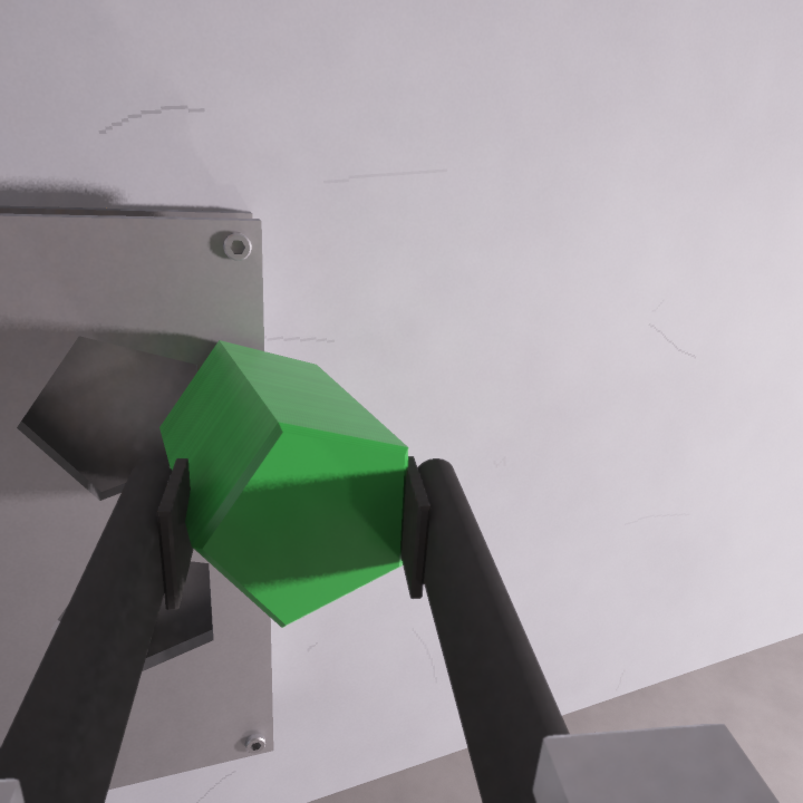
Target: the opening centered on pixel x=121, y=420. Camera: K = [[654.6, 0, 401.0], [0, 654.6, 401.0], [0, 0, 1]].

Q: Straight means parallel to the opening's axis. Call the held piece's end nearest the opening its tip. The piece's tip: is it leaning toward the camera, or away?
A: away

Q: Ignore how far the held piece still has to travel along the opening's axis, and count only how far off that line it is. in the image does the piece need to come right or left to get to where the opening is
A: left

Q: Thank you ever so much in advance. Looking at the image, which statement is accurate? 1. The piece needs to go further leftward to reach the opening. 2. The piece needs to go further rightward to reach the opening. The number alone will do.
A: 1

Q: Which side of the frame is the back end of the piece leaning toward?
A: Right

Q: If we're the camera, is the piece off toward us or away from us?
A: away from us
